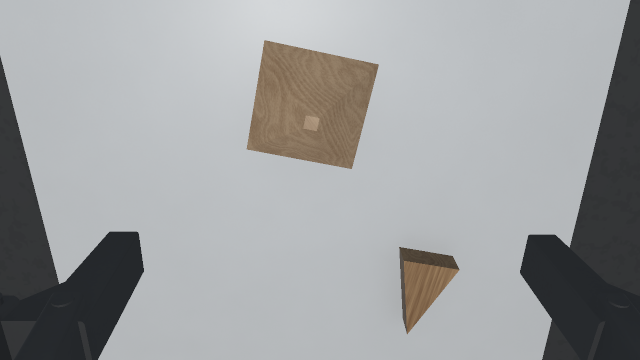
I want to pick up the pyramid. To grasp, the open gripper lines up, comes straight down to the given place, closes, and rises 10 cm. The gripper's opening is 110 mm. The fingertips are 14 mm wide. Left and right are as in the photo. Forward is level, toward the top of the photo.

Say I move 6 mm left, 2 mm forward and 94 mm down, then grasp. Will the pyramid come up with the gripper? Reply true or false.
false
